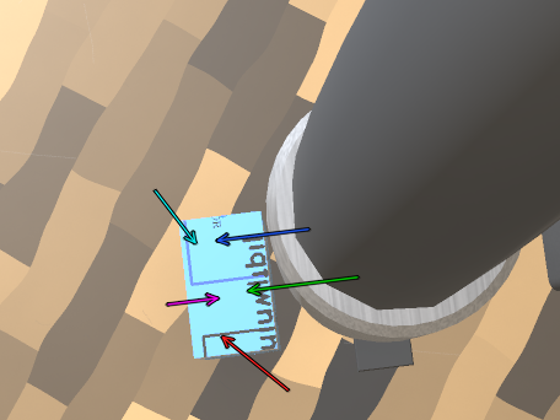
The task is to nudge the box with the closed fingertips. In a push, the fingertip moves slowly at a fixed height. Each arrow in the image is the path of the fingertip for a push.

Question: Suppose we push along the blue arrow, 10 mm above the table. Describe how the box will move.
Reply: It slides, and turns counterclockwise by about 45° (seen from above).
